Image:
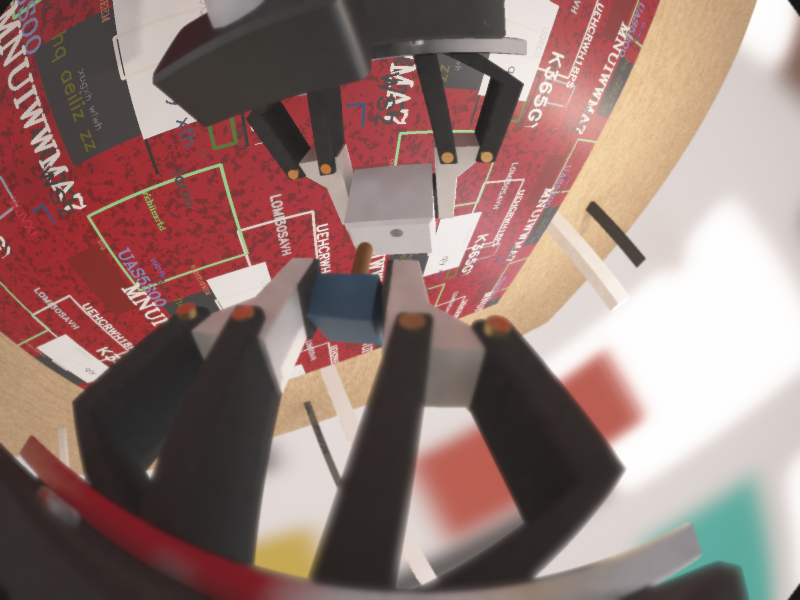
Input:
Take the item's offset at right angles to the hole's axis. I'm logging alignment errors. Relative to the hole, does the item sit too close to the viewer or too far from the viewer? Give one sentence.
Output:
It sits too close to the viewer.
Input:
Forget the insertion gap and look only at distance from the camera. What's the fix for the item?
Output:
Move it away from the camera.
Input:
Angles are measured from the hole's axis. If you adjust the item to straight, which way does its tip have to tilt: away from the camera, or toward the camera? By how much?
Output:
Toward the camera, 3 degrees
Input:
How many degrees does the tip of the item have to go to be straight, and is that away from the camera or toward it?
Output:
3°, toward the camera
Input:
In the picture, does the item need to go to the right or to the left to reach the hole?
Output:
It needs to go to the right.
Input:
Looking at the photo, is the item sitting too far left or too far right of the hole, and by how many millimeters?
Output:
Too far left, 10.0 mm
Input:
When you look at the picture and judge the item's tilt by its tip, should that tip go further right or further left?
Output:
The tip should go further left.
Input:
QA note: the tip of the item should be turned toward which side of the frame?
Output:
Left
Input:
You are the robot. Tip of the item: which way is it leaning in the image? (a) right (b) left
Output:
a
